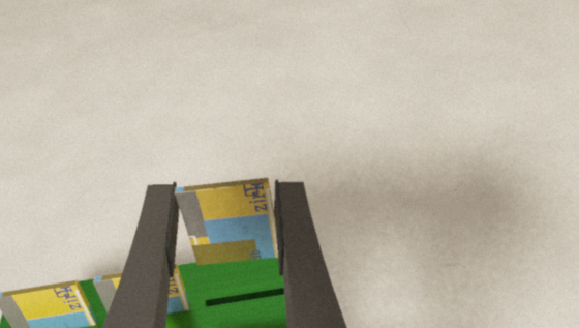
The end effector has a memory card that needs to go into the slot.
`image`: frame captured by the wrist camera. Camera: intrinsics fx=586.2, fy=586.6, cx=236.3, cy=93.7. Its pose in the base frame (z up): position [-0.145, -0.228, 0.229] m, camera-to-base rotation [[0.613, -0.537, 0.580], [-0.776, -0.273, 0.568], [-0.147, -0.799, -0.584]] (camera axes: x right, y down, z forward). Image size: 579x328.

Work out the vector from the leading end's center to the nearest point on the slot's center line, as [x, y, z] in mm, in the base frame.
[-1.4, -0.4, 0.0]
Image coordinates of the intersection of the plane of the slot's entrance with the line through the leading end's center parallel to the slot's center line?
(246, 293)
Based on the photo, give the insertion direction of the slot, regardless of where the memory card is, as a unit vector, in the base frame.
[0.00, 0.00, -1.00]
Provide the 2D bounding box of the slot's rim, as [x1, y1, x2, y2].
[205, 287, 285, 307]
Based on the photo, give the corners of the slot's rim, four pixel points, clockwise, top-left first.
(205, 299), (284, 287), (285, 294), (205, 307)
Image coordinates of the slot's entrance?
(245, 297)
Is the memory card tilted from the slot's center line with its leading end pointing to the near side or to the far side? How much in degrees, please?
Far side, 4 deg
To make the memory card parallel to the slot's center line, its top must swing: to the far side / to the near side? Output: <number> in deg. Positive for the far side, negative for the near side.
+4
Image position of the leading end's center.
(238, 258)
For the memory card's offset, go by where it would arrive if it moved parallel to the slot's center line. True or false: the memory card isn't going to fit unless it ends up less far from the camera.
True
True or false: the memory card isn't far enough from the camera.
False
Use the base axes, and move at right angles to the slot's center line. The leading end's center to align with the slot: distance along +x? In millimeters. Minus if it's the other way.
-1.4
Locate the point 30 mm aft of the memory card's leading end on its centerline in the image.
(222, 190)
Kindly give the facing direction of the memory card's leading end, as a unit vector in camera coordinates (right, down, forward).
[0.14, 0.76, 0.64]
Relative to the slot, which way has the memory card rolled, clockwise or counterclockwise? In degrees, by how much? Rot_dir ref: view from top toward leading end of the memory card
Clockwise, 4 deg
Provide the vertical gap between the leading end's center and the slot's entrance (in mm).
16.8 mm
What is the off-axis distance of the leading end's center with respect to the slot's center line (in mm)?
1.5 mm
